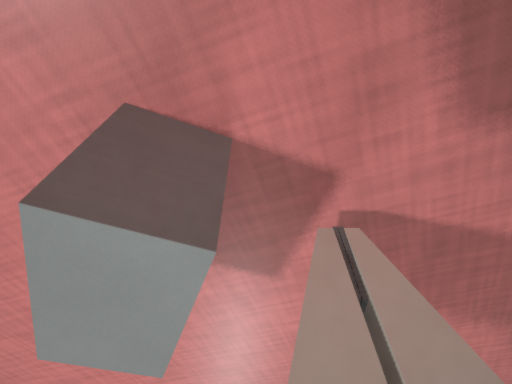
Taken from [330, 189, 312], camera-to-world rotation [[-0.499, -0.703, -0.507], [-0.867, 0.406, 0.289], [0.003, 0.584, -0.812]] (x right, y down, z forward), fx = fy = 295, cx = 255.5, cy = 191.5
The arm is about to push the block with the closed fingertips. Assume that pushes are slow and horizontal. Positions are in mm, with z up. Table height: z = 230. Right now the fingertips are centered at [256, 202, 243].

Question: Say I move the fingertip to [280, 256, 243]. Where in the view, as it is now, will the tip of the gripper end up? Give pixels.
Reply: [159, 257]

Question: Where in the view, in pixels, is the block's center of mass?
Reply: [143, 239]

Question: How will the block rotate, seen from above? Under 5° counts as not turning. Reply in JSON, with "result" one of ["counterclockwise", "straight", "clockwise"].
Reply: {"result": "clockwise"}

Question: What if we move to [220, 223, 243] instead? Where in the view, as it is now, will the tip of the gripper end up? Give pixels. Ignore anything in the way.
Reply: [316, 315]

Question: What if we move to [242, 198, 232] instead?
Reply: [349, 240]
